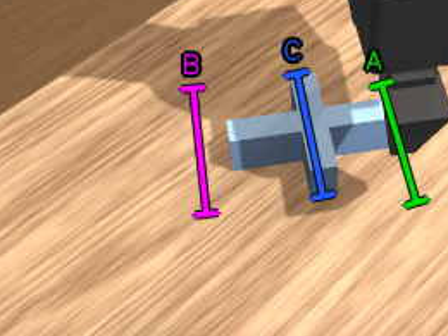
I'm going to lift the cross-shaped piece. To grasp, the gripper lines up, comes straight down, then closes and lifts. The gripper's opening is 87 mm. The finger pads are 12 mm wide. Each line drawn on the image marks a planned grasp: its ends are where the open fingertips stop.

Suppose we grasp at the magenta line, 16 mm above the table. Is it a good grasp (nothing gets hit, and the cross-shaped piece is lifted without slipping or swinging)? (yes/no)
no
